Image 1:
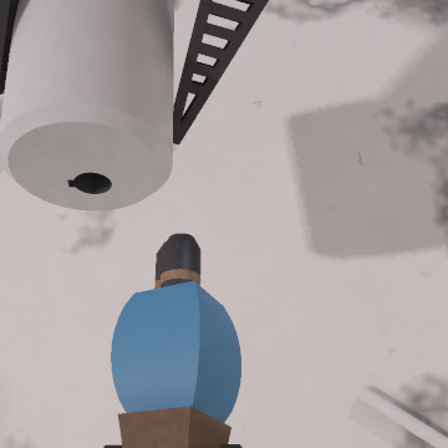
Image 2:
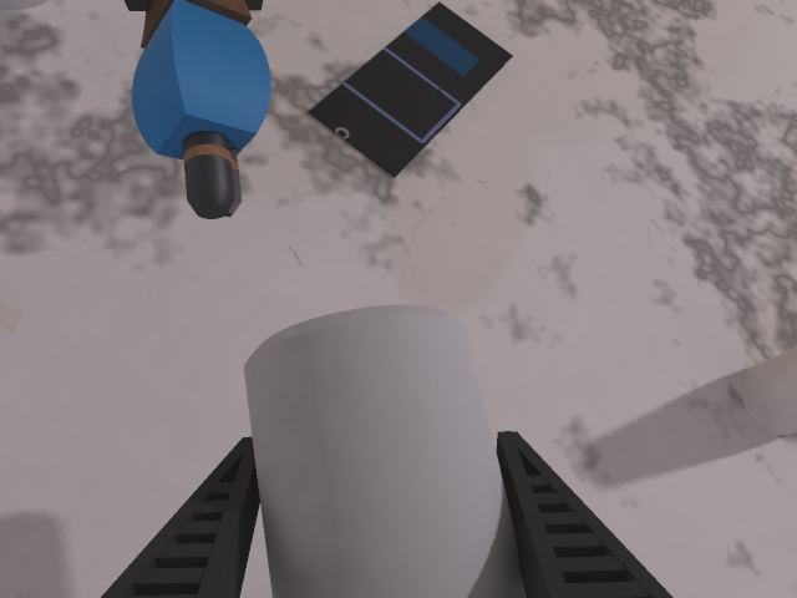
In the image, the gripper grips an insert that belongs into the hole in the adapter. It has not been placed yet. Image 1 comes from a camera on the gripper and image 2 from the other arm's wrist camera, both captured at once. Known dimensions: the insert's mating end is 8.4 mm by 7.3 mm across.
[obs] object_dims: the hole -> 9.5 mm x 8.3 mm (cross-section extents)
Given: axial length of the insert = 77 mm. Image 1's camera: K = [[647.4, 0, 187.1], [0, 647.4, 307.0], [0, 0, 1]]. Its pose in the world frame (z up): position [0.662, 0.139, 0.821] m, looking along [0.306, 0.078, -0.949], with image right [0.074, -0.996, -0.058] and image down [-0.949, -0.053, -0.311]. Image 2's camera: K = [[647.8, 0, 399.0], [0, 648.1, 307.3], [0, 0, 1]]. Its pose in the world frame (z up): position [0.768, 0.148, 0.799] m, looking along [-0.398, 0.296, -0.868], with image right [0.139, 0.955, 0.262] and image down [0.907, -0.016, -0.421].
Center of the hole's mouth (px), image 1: (92, 183)
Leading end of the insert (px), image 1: (181, 239)
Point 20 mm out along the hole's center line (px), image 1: (87, 266)
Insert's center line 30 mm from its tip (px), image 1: (177, 396)
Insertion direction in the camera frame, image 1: [0.00, -0.92, 0.39]
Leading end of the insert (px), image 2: (212, 211)
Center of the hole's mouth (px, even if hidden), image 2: (345, 347)
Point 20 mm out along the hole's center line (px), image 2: (327, 241)
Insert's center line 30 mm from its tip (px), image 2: (197, 52)
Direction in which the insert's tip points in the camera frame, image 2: [0.17, 0.94, -0.30]
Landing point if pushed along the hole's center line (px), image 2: (227, 340)
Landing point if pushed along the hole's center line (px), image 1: (181, 147)

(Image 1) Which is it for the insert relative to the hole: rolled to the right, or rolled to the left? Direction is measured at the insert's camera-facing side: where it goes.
Left

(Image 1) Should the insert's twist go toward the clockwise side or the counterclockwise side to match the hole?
clockwise

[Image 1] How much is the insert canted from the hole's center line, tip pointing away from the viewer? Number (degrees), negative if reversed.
0

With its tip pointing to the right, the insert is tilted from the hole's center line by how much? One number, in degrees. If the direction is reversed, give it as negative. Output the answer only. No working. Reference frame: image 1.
1

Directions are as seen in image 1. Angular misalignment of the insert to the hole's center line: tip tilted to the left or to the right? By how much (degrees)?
Right, 1 deg

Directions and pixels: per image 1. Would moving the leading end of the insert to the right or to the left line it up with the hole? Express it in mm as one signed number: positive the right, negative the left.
-18.1

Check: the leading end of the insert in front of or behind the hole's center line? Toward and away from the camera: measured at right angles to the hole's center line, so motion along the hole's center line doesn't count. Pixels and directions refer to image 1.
In front

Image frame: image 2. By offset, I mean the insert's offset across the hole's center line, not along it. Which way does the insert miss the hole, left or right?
left
